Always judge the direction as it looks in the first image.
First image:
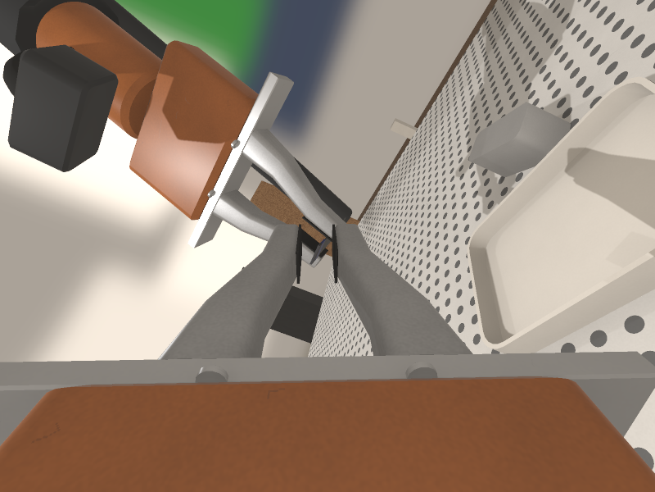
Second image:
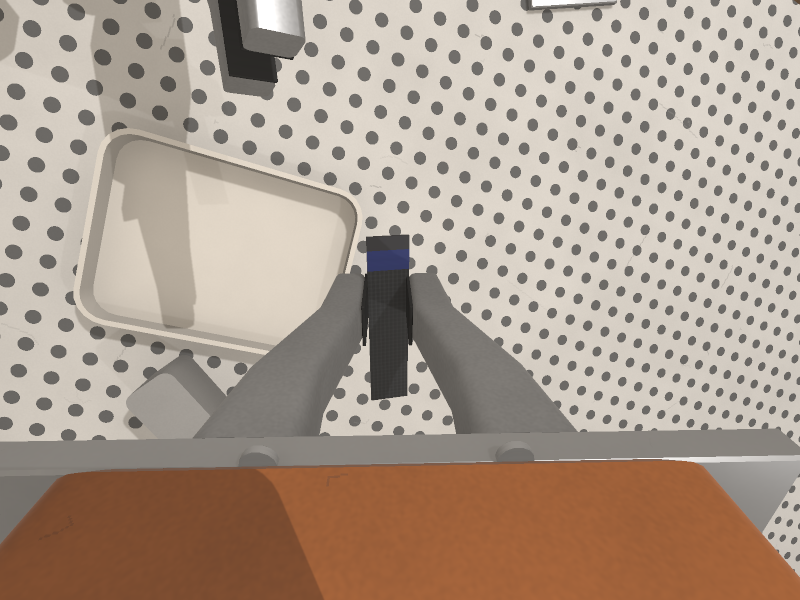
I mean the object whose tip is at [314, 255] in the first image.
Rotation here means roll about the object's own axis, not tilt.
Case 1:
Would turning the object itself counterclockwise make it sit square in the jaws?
No
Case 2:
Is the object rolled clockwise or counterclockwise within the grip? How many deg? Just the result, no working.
Counterclockwise, 11°
